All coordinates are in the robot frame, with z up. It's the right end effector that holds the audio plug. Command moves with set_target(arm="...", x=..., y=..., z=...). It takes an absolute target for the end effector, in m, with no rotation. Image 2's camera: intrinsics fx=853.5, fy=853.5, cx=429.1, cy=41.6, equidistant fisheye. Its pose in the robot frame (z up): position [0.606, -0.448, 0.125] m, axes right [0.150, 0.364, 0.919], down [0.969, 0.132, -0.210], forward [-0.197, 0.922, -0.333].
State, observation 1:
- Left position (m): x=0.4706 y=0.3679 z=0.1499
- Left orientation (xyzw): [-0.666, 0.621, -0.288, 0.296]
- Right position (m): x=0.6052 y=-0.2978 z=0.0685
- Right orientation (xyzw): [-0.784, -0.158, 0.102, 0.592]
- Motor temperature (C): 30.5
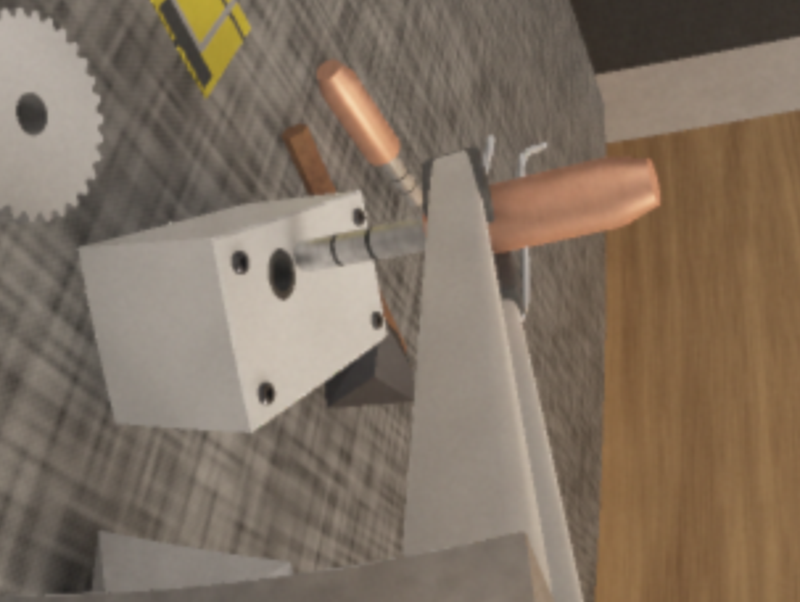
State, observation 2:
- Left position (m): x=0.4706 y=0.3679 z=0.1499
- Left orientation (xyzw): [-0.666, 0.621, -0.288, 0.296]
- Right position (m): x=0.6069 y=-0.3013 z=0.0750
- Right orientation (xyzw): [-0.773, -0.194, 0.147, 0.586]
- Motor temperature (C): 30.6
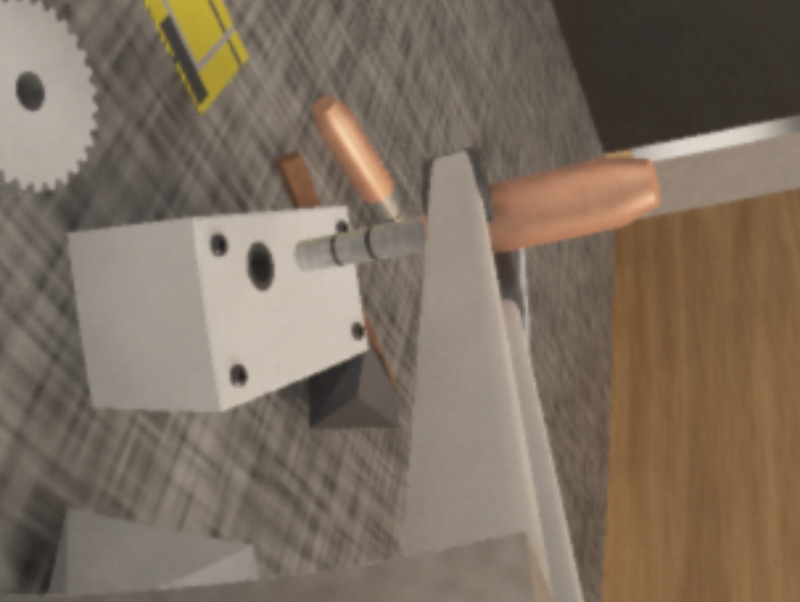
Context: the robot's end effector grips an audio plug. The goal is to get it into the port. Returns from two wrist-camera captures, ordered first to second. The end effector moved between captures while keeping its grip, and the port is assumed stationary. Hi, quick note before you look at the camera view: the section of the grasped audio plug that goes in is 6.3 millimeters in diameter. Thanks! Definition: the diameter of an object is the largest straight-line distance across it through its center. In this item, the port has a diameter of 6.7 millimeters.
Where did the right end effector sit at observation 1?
x=0.6052 y=-0.2978 z=0.0685
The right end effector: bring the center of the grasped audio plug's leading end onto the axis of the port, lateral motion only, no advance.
set_target(arm="right", x=0.6077, y=-0.3053, z=0.0750)
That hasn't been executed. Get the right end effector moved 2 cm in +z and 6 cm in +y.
set_target(arm="right", x=0.6069, y=-0.2413, z=0.0950)
